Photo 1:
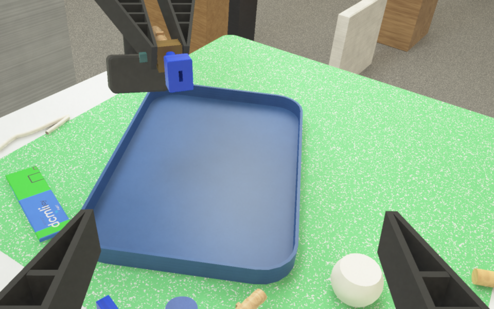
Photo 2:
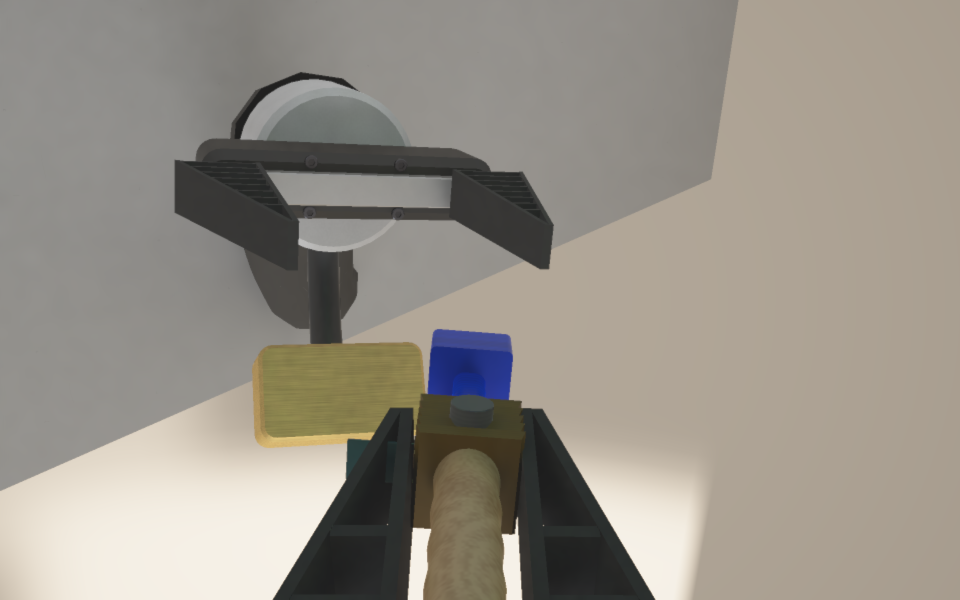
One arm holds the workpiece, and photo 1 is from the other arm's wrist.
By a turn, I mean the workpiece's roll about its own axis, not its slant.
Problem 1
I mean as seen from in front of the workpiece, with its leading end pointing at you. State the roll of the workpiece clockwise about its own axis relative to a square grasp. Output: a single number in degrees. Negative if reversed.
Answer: -4.1
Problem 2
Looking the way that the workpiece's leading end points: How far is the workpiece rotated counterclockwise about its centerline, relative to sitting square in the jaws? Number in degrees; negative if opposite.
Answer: -4.1
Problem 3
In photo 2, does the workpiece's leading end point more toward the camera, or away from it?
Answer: away
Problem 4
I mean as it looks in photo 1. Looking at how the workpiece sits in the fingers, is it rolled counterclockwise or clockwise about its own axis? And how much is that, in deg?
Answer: 4.1° counterclockwise
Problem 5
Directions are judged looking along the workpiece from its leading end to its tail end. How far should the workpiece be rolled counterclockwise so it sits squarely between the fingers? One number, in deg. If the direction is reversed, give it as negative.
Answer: -4.1
